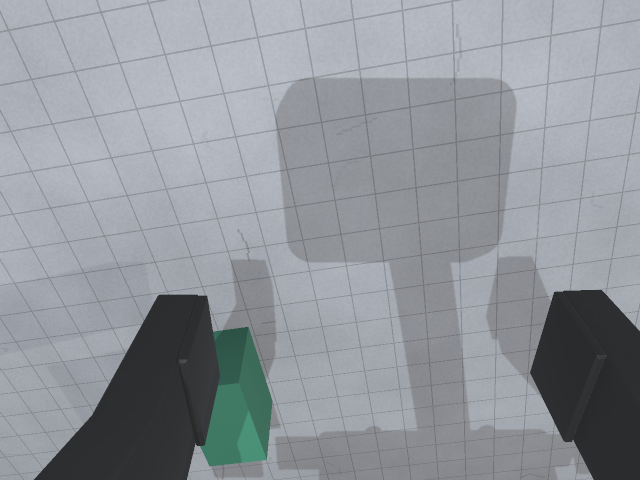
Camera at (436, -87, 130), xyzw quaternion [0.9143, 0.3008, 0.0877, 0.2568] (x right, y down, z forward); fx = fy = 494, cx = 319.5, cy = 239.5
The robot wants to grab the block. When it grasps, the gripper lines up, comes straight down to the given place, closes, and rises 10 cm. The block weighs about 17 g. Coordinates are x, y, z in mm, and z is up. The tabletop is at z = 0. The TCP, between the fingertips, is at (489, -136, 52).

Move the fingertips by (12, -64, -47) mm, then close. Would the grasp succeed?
Yes.
